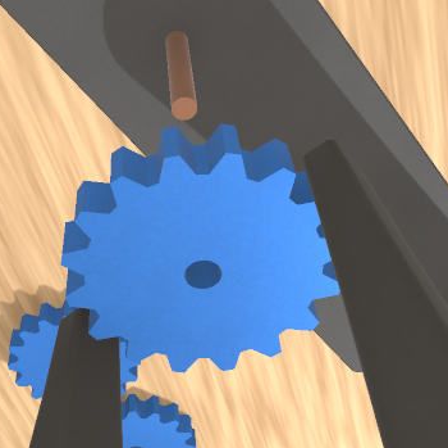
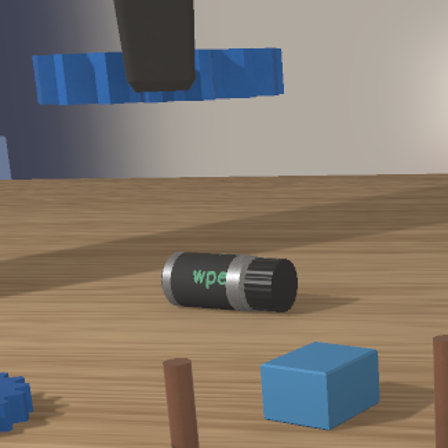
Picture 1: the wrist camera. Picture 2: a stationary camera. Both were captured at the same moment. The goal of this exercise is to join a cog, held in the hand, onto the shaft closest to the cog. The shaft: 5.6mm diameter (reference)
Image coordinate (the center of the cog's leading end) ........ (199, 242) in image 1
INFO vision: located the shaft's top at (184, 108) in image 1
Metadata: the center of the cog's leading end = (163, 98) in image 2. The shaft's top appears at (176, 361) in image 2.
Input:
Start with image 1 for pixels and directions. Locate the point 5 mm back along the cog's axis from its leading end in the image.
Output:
(201, 262)
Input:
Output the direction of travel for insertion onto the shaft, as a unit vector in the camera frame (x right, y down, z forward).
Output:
[0.00, -0.61, 0.79]
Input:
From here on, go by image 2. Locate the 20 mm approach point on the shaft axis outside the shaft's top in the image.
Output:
(167, 262)
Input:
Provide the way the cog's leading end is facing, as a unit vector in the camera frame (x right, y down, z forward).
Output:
[0.03, 0.96, 0.29]
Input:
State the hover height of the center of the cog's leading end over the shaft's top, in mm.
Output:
50.6 mm
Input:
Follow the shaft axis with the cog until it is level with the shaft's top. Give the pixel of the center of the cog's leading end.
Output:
(189, 362)
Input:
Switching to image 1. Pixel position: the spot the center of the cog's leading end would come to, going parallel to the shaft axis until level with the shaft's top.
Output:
(182, 97)
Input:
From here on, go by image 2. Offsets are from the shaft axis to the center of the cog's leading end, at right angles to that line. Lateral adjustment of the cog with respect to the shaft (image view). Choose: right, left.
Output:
Left
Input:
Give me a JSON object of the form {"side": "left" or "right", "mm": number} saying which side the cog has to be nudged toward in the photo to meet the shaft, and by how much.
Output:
{"side": "left", "mm": 2.3}
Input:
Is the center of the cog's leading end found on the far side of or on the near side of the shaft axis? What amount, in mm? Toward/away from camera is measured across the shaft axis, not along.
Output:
Near side, 1.5 mm
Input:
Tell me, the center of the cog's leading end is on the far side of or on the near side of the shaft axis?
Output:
Near side
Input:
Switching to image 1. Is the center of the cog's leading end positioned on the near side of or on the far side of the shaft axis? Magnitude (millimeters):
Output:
Near side, 2.8 mm
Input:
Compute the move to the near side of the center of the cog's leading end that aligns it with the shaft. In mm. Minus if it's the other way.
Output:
-2.8
